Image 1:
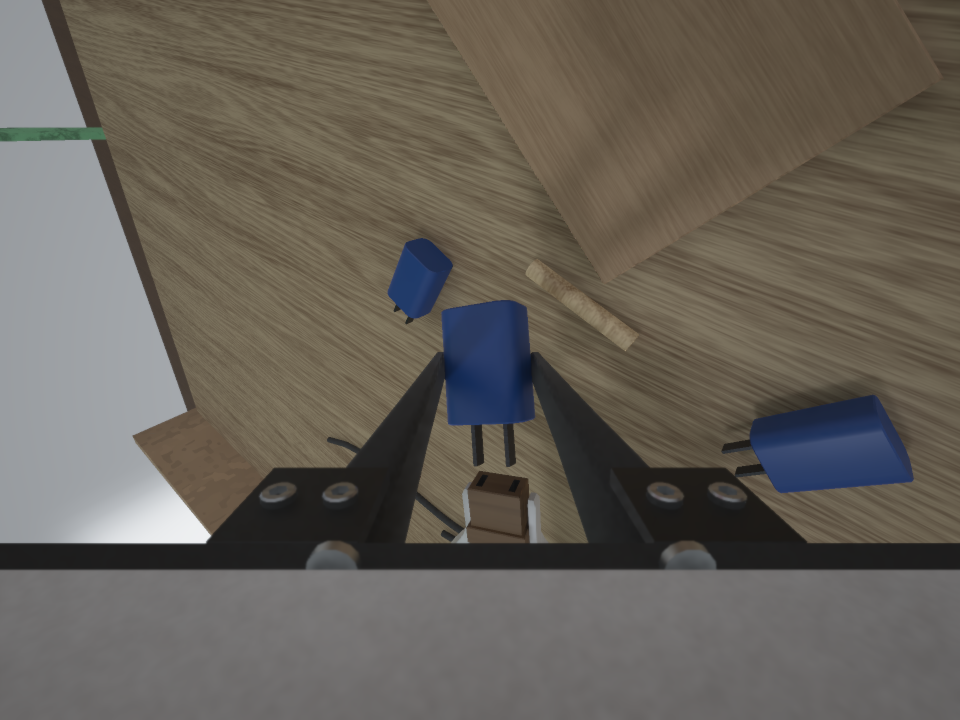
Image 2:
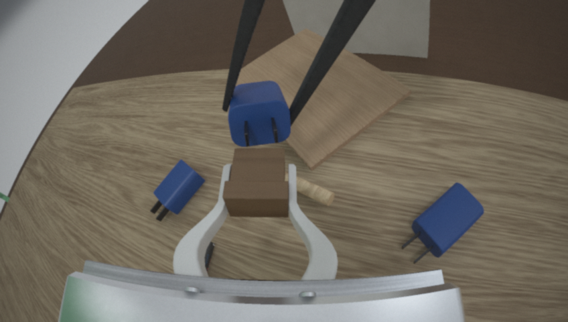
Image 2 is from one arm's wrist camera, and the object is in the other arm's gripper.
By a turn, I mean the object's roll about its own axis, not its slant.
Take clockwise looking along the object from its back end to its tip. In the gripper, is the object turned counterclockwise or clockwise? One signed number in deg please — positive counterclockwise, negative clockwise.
-25
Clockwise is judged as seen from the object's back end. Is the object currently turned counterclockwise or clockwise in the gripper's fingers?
clockwise
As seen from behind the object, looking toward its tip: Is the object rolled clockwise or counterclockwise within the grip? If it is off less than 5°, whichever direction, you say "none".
clockwise
